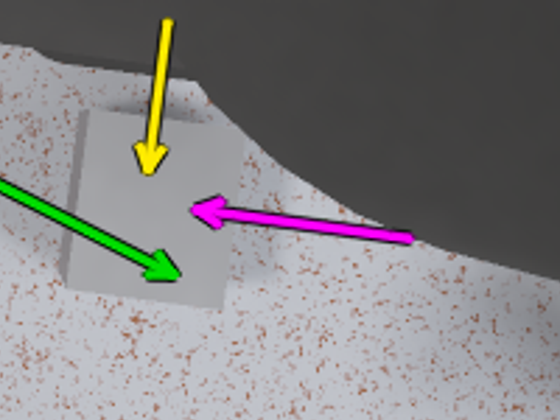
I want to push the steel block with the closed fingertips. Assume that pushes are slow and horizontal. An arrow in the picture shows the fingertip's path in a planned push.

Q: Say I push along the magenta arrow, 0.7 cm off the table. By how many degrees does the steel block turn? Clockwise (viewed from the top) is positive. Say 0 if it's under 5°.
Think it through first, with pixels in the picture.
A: The push goes from [409, 238] to [197, 209].
In the picture, it goes mostly left.
The center of mass is at [146, 204]. Projected to the push's height, it's at [142, 202].
The push's line passes through the center of mass.
Pushing left, through the center of mass, slides it with almost no turn.
Answer: 0
